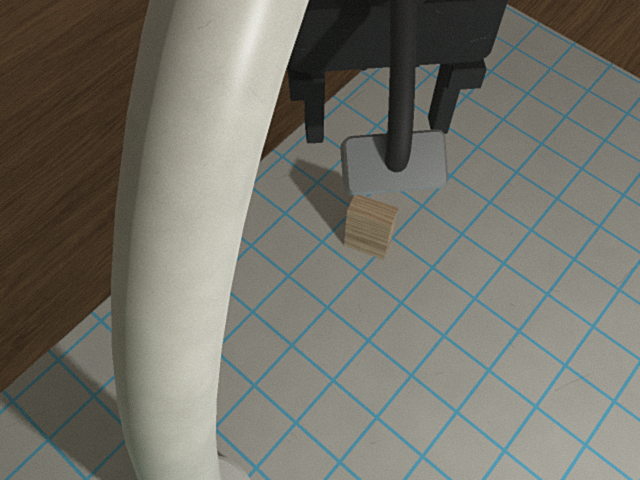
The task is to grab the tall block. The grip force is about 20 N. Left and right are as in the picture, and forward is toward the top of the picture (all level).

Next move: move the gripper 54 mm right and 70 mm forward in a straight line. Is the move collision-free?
Yes.
